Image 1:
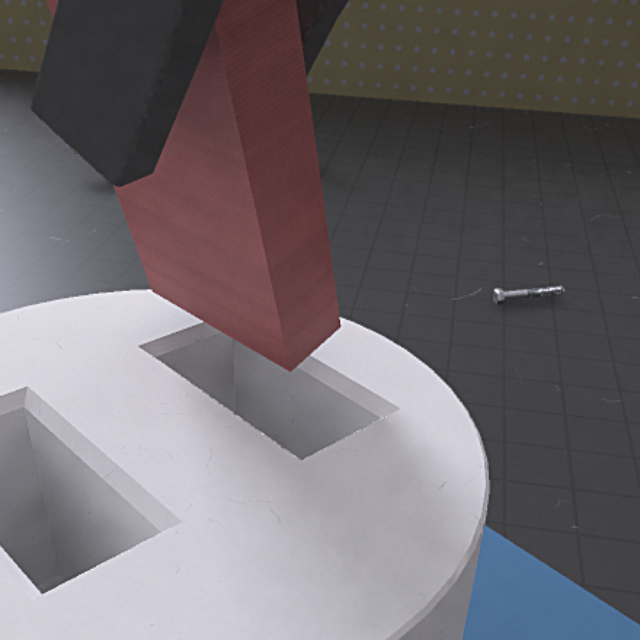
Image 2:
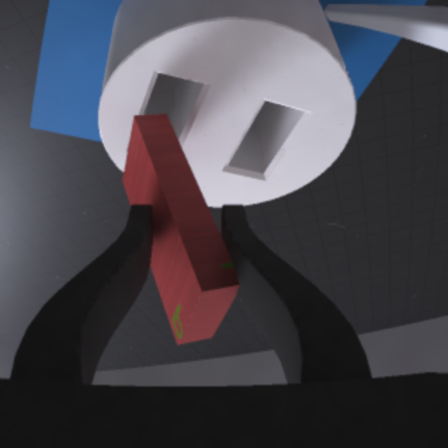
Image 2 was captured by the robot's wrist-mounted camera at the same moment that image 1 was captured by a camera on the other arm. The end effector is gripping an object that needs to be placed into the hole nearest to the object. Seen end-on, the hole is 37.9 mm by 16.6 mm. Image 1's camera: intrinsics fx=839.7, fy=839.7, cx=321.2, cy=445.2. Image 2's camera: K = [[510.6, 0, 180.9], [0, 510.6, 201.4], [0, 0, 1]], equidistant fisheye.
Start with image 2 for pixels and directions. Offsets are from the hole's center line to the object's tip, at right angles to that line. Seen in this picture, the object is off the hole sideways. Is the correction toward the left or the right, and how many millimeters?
Toward the right, 7.9 mm
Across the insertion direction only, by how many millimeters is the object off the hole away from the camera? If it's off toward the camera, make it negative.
+10.2 mm
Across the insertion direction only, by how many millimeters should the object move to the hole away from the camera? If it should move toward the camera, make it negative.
-10.2 mm
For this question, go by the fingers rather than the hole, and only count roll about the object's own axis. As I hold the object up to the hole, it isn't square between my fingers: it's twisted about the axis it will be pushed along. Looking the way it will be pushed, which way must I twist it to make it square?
Counterclockwise
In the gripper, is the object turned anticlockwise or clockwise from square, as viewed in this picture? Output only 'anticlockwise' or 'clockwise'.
clockwise
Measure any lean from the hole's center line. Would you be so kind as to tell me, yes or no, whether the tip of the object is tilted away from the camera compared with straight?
Yes
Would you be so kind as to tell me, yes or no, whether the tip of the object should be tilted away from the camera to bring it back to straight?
No
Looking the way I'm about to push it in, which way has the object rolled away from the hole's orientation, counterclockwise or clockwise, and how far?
Counterclockwise, 5°.
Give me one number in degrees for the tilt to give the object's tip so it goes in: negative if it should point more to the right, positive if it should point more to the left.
-18°
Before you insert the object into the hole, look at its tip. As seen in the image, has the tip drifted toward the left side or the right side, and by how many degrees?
The left side, 18 degrees
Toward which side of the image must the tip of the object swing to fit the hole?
Right
